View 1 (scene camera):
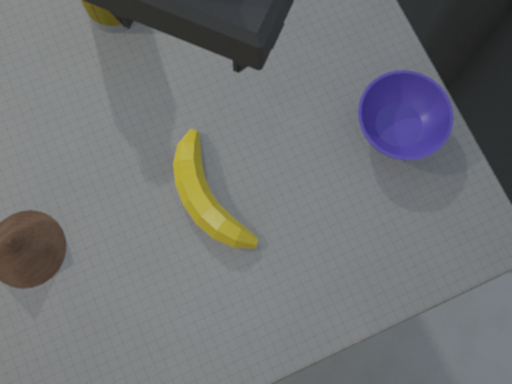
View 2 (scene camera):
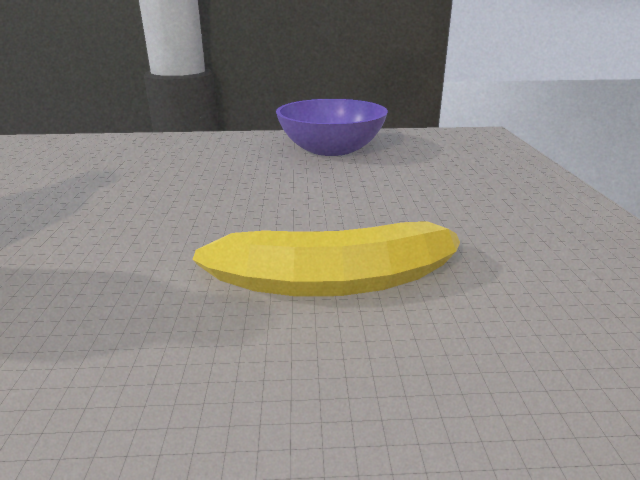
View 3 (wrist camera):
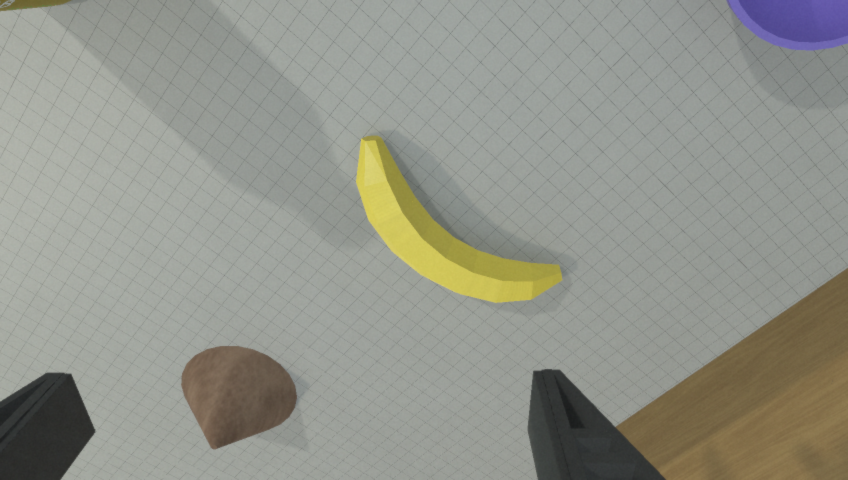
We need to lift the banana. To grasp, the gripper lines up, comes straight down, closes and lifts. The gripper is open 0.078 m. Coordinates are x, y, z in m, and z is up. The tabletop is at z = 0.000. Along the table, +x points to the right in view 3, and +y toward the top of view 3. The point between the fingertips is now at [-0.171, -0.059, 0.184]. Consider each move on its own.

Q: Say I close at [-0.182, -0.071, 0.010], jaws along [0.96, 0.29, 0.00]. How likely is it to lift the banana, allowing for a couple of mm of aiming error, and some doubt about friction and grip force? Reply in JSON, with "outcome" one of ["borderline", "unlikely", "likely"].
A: {"outcome": "unlikely"}

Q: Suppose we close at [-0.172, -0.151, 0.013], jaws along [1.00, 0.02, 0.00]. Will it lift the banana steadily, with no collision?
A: No

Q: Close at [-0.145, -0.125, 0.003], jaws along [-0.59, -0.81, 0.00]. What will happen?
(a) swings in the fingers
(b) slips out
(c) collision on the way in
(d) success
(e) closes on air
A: d
